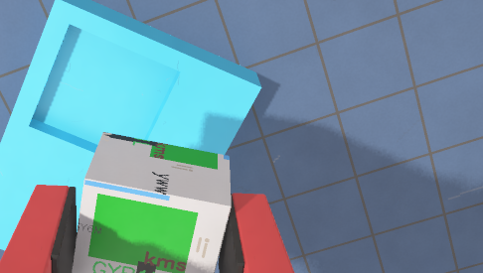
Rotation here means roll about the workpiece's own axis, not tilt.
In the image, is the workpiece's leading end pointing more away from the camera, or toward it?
Away
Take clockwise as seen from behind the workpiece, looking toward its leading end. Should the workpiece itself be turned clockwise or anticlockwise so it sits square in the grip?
Anticlockwise
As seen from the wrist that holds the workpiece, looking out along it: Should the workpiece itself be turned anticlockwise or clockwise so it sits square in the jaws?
Anticlockwise
